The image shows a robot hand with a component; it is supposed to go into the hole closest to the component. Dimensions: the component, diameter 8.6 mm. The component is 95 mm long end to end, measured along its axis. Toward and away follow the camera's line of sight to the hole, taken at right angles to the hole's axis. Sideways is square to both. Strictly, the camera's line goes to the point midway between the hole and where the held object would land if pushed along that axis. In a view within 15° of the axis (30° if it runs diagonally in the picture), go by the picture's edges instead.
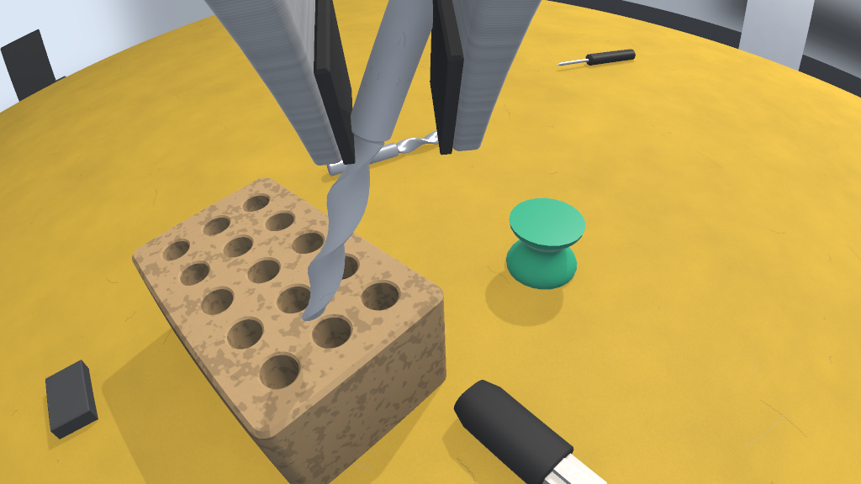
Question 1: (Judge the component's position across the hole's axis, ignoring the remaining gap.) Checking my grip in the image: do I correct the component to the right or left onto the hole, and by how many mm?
Right, 2.8 mm
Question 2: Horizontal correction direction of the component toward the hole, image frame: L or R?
R
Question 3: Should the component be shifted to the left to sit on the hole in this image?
No
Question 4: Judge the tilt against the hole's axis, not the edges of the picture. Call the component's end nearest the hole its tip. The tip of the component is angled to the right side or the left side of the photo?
It is angled to the left side.
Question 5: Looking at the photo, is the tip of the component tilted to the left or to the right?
To the left.
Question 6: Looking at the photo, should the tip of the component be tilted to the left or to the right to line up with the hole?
To the right.
